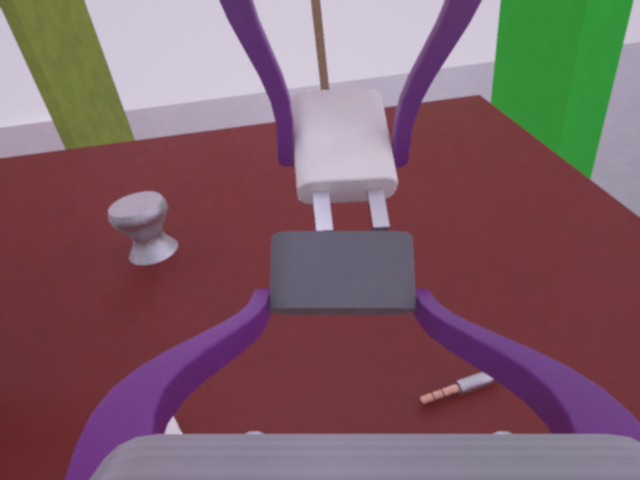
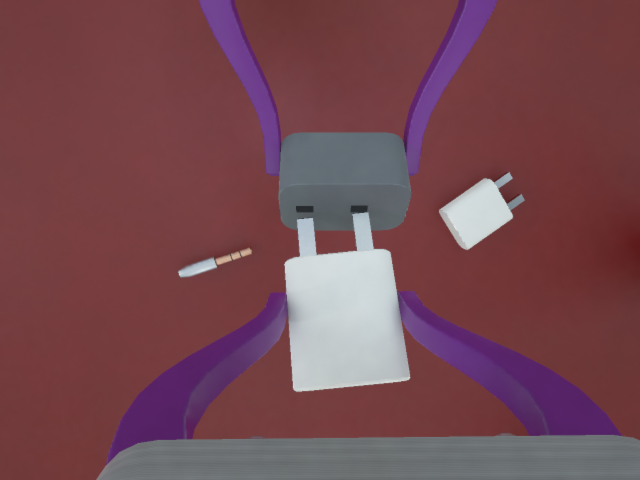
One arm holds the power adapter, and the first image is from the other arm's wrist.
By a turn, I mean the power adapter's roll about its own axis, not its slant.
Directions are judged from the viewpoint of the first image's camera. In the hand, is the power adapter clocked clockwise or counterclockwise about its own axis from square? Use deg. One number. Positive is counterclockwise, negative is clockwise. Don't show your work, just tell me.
-2
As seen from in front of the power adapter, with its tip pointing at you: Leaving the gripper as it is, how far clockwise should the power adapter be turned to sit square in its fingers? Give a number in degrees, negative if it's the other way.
-2
